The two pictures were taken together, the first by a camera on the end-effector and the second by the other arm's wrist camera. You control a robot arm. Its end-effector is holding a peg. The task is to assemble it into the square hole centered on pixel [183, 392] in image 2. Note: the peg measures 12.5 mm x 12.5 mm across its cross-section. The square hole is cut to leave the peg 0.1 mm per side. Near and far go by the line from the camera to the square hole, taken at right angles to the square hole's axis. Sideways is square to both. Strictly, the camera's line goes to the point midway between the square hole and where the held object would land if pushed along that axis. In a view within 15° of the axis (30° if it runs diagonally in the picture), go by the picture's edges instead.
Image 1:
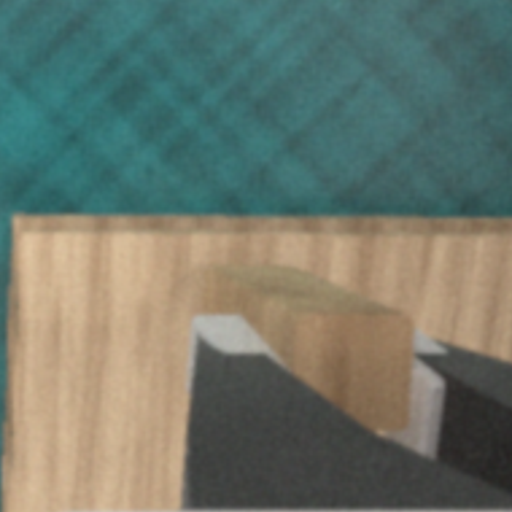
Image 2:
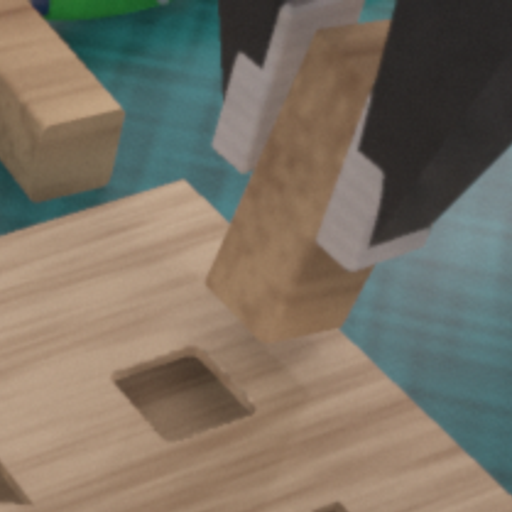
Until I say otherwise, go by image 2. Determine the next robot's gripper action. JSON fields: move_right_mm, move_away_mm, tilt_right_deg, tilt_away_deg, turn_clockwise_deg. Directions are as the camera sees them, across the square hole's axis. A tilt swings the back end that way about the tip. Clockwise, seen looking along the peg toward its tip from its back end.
{"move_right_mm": -6.5, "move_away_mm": -13.1, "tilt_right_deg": -6, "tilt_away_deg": -6, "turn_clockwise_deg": 0}

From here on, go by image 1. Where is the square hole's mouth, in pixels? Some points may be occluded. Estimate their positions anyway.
[259, 393]

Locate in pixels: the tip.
[250, 312]

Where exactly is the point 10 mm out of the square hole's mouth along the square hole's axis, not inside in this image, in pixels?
[284, 425]

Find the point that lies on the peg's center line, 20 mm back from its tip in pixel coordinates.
[309, 347]

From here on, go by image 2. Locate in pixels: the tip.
[273, 303]

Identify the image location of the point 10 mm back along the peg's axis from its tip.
[308, 231]

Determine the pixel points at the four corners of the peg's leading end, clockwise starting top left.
[200, 280], [282, 263], [346, 326], [263, 344]

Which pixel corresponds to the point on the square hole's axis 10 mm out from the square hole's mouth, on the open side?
[203, 326]

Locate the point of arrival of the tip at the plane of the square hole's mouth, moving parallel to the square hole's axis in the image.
[261, 336]

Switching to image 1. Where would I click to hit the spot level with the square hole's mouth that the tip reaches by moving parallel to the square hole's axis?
[238, 299]

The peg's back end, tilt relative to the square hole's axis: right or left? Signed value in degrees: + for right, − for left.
0

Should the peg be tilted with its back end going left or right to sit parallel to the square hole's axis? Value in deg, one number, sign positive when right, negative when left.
0
